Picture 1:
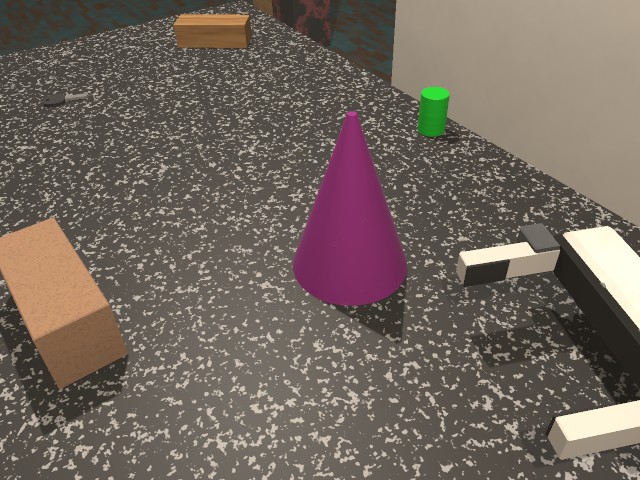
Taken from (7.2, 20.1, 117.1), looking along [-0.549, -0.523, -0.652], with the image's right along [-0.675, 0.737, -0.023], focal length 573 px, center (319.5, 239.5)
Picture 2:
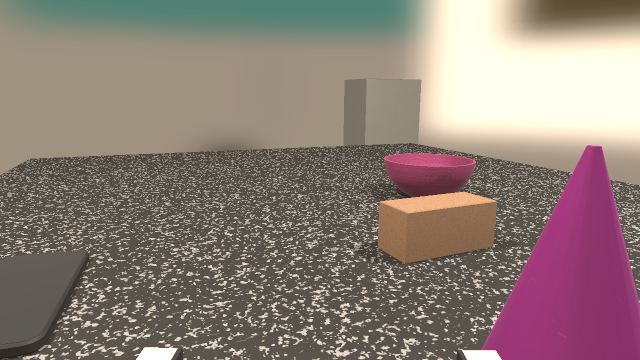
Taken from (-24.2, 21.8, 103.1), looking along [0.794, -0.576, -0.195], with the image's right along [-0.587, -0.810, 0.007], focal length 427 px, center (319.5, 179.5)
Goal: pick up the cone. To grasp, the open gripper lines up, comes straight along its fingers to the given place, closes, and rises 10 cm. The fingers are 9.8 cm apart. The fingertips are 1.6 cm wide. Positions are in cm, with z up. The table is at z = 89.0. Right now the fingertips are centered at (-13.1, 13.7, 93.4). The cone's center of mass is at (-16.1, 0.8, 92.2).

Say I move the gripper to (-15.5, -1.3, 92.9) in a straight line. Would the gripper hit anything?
Yes
